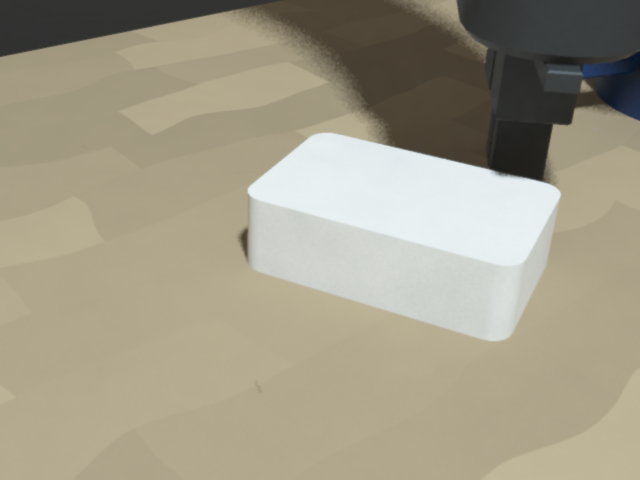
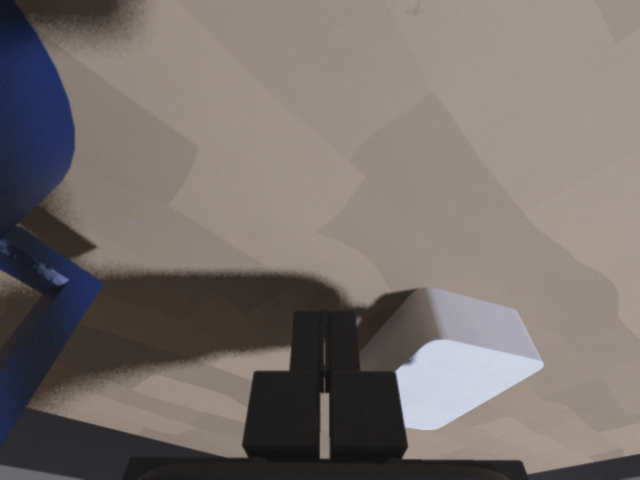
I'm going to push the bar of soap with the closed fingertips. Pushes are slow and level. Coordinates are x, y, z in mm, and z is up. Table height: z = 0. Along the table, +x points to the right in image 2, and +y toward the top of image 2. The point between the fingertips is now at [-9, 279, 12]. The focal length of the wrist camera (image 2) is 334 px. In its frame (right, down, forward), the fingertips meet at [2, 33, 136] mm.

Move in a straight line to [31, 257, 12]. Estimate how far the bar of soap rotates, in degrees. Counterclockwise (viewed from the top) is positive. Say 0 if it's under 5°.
-13
